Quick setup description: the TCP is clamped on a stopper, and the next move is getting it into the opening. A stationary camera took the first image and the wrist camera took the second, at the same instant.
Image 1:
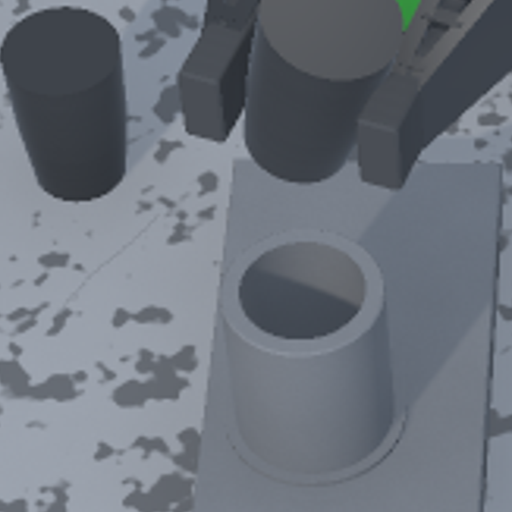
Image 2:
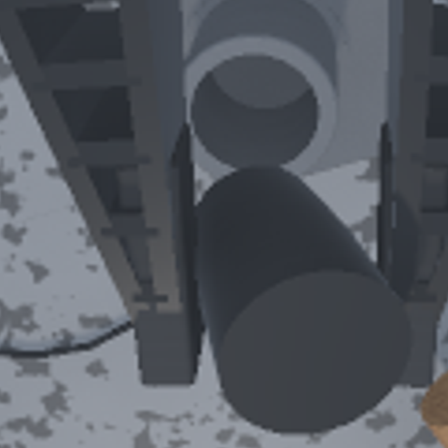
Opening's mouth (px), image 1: (302, 290)
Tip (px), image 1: (297, 137)
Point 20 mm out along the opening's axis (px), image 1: (294, 210)
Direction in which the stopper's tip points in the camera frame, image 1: [-0.21, 0.44, 0.87]
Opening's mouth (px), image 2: (254, 113)
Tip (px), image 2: (255, 223)
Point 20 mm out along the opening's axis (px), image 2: (246, 160)
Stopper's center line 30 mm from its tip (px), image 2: (313, 350)
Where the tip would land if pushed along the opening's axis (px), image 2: (269, 118)
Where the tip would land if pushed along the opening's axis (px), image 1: (313, 298)
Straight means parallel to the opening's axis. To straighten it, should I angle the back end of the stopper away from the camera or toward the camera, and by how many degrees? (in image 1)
Away from the camera, 9 degrees
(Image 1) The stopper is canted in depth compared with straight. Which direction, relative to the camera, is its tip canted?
Away from the camera
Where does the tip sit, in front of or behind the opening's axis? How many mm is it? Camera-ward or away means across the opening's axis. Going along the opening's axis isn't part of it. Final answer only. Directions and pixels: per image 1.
In front, 2 mm
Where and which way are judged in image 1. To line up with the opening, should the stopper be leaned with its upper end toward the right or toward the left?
Its upper end should be leaned toward the left.
